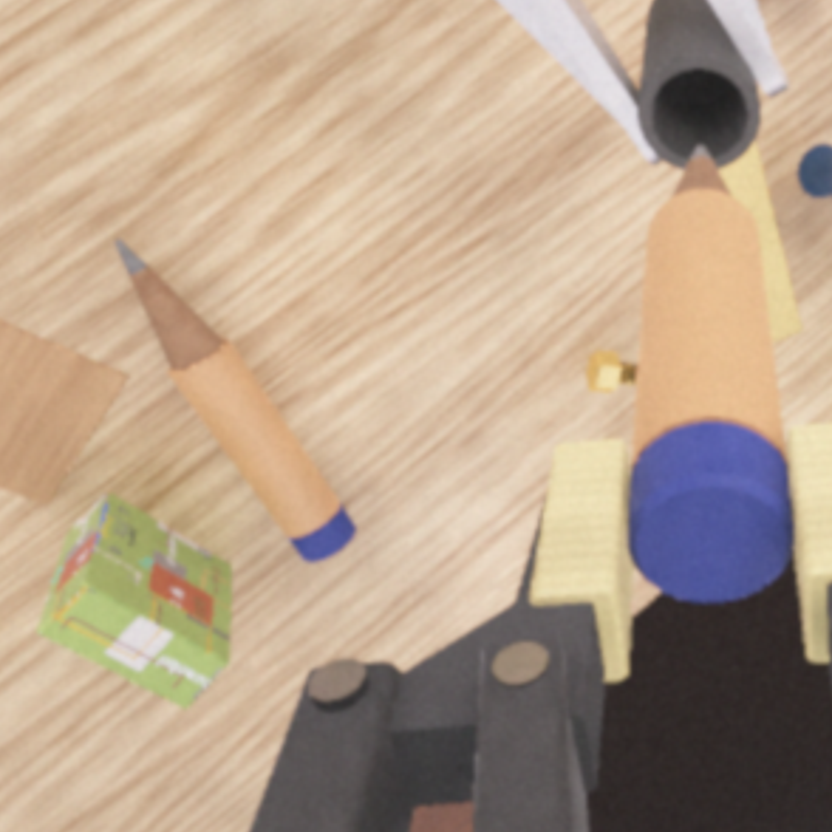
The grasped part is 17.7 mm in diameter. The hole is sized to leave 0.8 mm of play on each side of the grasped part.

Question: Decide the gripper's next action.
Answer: It's lined up and straight, so slide it straight in.
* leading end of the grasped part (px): [700, 150]
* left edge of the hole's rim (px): [650, 116]
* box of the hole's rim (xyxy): [651, 68, 747, 160]
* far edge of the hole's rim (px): [701, 160]
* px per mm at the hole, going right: 5.0
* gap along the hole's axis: 18 mm
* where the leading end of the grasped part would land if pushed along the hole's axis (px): [699, 115]
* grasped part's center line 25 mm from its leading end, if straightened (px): [702, 207]
